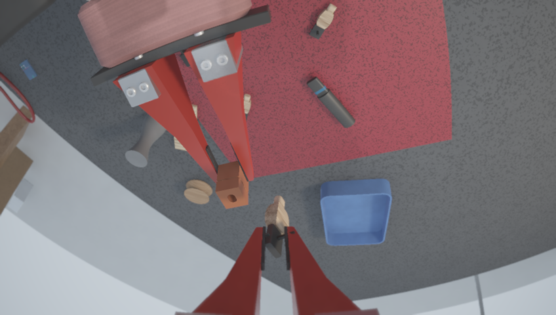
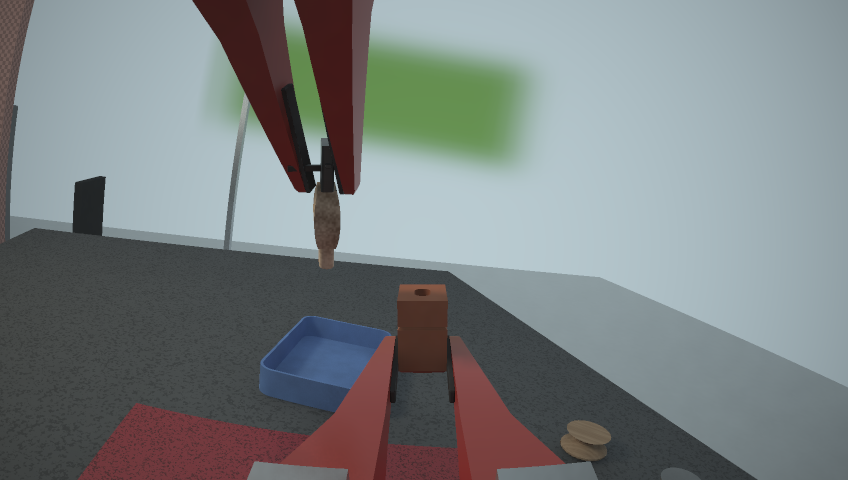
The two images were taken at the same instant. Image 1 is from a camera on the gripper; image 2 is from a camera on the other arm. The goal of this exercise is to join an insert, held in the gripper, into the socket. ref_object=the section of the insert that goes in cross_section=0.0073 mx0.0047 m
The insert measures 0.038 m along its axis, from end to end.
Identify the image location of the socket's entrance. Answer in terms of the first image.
(232, 198)

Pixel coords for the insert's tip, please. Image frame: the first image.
(279, 200)

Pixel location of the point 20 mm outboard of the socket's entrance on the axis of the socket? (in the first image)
(230, 225)

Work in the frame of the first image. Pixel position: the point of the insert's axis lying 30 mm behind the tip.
(274, 238)

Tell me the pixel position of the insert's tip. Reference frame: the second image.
(326, 264)

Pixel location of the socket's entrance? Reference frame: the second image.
(422, 292)

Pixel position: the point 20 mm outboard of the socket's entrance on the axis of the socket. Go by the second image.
(422, 228)

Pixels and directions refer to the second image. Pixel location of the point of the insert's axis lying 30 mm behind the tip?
(326, 169)

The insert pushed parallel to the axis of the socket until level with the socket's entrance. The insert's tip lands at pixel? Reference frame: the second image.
(327, 292)

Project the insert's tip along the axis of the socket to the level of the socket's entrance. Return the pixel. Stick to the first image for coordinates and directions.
(278, 188)

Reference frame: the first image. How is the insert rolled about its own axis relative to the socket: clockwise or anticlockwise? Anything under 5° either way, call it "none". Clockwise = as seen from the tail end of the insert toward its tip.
Anticlockwise

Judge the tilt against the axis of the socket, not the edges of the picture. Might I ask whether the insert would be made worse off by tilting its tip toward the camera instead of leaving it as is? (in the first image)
No

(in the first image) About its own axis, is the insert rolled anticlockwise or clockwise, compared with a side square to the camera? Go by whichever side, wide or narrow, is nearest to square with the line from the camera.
Anticlockwise

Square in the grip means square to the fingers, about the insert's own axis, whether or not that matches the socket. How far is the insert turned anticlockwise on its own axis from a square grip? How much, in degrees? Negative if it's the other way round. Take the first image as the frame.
29

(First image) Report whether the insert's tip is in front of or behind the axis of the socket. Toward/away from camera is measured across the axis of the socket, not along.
In front

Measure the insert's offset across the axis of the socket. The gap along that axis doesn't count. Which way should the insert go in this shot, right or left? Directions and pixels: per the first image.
It should go left.

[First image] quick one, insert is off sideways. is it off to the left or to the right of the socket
to the right
